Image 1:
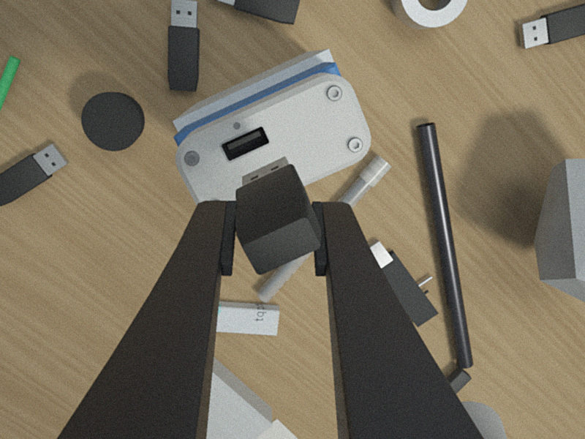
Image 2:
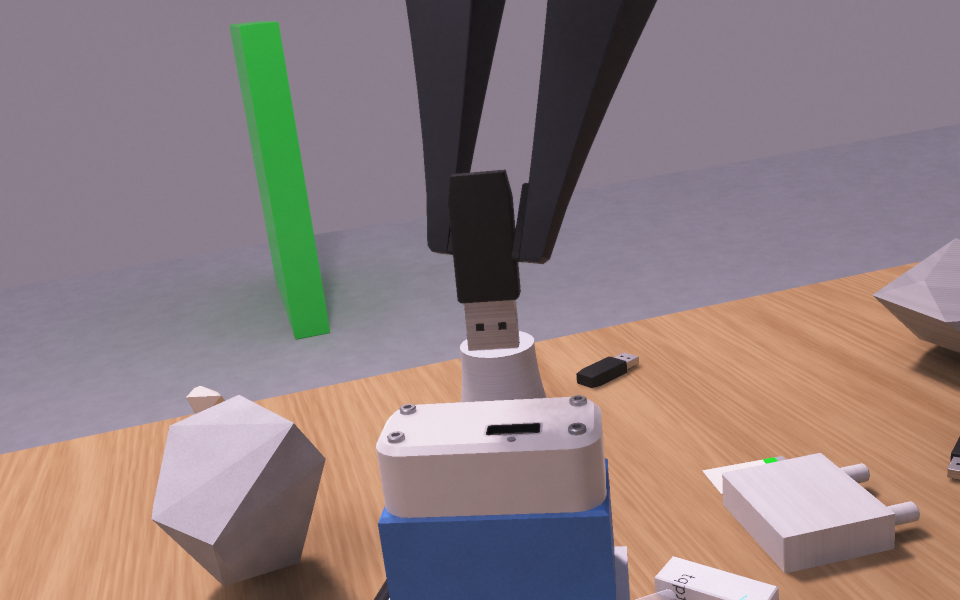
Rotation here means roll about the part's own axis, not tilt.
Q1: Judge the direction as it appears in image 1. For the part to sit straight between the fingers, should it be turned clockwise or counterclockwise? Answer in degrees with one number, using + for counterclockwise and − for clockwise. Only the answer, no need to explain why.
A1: -26

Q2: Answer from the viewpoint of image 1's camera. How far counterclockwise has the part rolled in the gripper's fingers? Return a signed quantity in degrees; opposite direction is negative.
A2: 26
